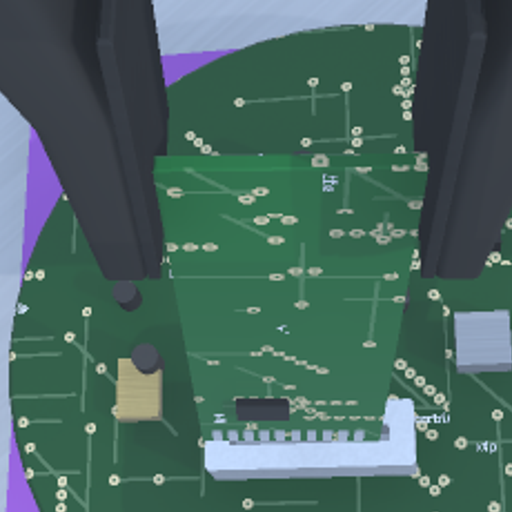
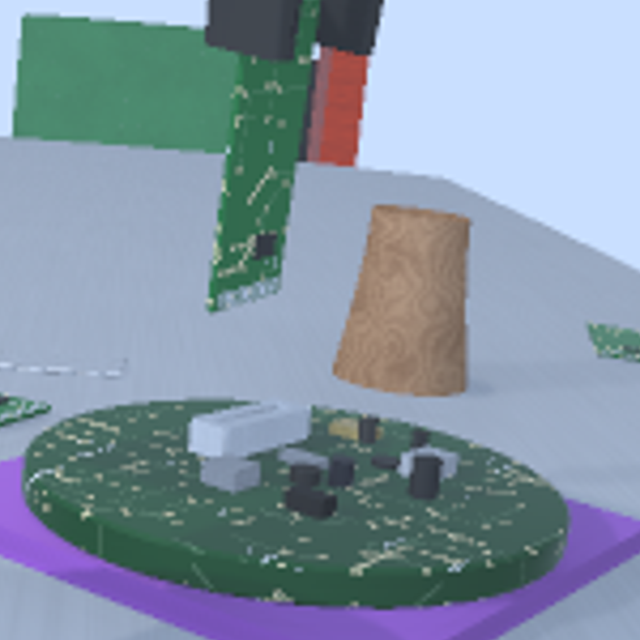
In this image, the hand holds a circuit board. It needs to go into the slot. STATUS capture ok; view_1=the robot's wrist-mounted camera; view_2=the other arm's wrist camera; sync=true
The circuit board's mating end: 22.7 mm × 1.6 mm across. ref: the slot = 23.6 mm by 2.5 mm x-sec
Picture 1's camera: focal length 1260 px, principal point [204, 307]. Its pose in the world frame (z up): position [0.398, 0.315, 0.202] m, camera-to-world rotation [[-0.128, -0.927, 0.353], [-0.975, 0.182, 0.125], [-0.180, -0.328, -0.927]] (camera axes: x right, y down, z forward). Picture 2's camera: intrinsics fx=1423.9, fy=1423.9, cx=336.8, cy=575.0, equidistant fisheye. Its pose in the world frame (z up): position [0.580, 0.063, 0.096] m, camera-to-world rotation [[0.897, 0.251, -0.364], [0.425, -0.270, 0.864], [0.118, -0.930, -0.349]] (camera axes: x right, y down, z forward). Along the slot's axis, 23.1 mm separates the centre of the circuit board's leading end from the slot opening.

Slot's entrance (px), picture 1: [308, 434]
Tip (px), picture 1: [290, 435]
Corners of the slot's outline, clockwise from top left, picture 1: [229, 429], [388, 423], [389, 440], [229, 445]
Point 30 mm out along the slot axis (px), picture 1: [283, 378]
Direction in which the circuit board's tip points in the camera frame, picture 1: [0.06, 0.44, 0.90]
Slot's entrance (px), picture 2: [253, 412]
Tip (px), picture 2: [242, 302]
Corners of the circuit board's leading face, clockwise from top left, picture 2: [206, 311], [272, 291], [277, 293], [212, 313]
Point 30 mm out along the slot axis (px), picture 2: [268, 275]
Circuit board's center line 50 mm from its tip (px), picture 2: [274, 72]
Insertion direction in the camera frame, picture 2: [-0.12, 0.93, 0.35]
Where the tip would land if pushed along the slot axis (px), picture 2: [232, 406]
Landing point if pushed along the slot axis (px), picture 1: [309, 472]
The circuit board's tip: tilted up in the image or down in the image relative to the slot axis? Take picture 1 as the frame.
Down
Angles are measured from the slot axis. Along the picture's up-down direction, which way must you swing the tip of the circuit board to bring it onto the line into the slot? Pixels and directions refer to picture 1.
Upward
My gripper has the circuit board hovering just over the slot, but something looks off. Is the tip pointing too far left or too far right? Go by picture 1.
Too far left.
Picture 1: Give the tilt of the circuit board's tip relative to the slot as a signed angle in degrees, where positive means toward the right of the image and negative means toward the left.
-7°
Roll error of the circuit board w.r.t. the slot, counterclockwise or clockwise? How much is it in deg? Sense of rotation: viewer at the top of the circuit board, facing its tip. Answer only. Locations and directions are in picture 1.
0 degrees
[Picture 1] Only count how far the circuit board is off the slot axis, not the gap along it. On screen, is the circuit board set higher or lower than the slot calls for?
lower
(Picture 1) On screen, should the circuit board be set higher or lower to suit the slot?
higher
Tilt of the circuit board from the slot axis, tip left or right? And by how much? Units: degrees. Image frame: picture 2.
Left, 1 degree
